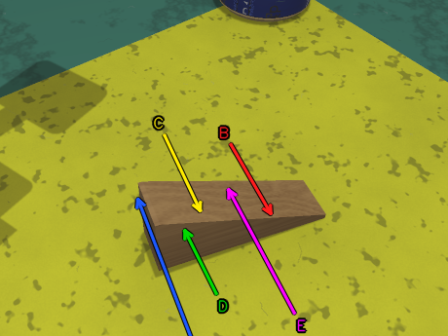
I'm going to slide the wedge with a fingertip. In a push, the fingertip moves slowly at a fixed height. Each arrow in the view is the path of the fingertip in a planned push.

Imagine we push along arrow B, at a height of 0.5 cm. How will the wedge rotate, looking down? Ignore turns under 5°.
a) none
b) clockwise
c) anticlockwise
b
